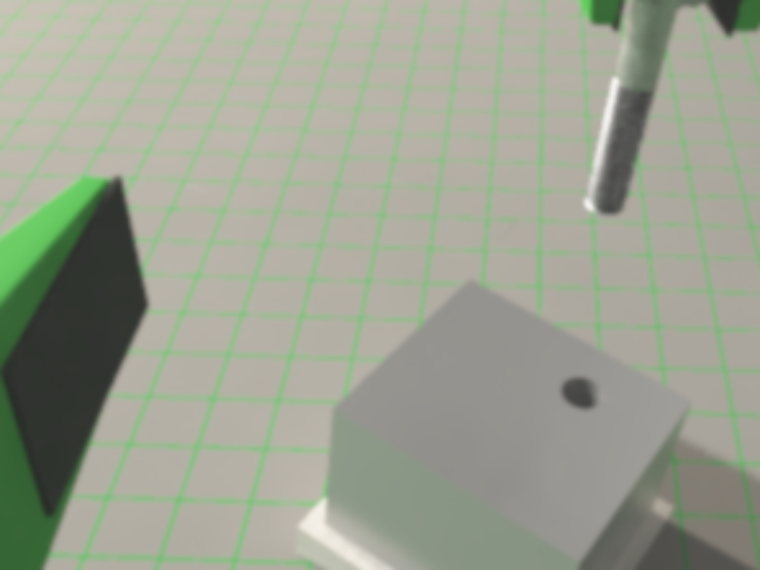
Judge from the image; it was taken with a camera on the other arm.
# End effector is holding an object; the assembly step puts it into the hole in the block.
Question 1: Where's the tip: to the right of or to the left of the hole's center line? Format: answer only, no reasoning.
Left

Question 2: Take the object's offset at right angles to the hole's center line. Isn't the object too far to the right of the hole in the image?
No

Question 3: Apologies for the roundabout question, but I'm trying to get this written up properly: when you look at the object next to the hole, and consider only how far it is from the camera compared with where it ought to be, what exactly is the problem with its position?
It's too far from the camera

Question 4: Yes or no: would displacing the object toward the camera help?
Yes
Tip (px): (604,204)
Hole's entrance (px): (581,392)
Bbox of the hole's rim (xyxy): [561, 377, 602, 409]
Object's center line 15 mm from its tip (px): (630,103)
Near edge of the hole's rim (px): (577,408)
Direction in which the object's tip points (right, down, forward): [-0.15, 0.77, 0.62]
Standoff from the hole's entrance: 25.6 mm
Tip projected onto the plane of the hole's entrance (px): (567,347)
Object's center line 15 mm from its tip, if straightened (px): (630,103)
